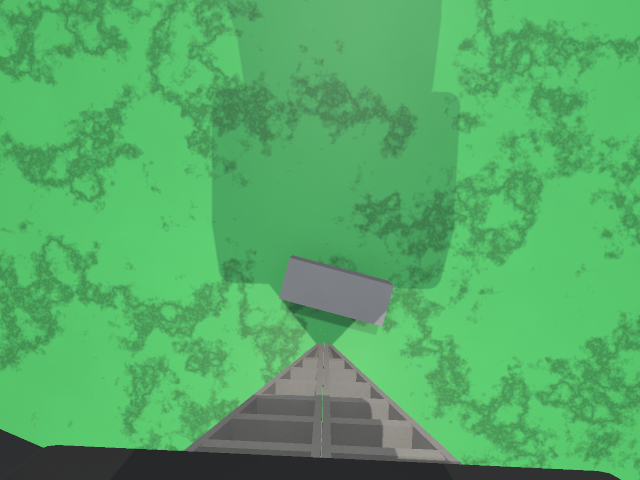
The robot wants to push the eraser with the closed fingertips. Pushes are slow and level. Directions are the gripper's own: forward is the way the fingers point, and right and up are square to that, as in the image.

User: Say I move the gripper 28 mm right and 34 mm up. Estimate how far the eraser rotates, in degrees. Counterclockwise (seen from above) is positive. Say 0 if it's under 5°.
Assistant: 38

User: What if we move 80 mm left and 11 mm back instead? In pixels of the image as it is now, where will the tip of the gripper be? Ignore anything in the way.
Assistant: (156, 354)
